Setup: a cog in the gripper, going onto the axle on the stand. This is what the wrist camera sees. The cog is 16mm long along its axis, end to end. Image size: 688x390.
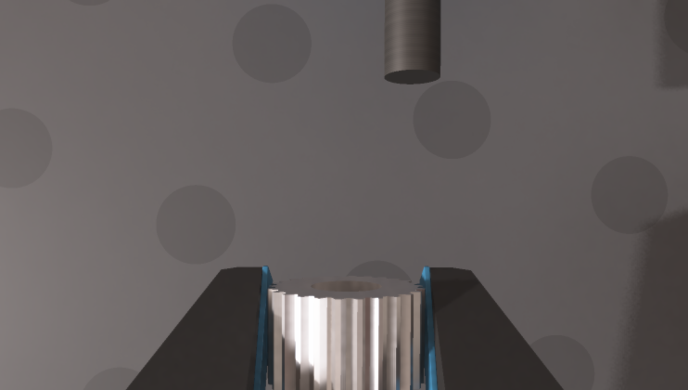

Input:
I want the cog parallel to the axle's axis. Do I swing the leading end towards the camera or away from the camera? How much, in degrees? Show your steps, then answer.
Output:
If it were straight, the cog would be seen about 96° from end-on
It's seen about 99° from end-on
Its rear end leans 99 - 96 = 3° away from the camera, so its leading end points towards the camera
=> 3° away

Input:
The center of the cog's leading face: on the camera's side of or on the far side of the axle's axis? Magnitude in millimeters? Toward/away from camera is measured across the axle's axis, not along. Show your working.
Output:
Leading end at [346, 285], axle at [412, 77]
Gap along the axis ≈ 39.6 mm
Pushed straight on, it lands at [347, 54]
Its miss has a component of 23.4 px towards the camera
Scale that way ≈ 1.54 px/mm
Offset = 23.4 / 1.54 = 15.2 mm
=> 15.2 mm to the camera's side

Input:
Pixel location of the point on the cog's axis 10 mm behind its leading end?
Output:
[346, 343]

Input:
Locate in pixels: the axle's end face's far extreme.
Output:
[410, 84]

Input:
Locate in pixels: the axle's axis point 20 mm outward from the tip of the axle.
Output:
[411, 178]

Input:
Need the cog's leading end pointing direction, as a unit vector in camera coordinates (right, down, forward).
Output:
[0.00, -1.00, -0.04]

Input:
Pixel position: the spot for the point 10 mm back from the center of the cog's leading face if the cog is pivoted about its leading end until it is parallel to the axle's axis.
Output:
[345, 344]
